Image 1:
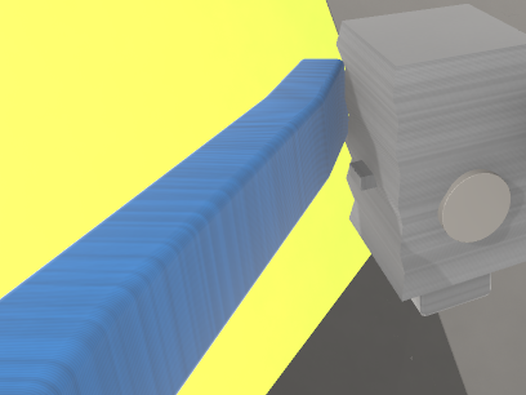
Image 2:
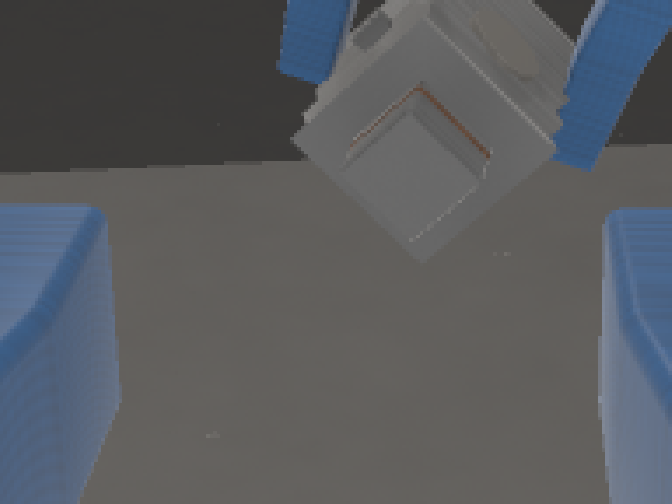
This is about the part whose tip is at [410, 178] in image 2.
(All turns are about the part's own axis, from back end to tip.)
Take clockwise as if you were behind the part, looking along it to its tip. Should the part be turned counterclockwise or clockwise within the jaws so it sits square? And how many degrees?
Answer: clockwise, 29°
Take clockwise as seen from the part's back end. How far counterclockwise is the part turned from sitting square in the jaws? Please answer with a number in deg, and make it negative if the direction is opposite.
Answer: 29
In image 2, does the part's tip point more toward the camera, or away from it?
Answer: toward
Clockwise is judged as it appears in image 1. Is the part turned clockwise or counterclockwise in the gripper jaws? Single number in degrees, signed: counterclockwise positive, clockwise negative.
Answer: 29
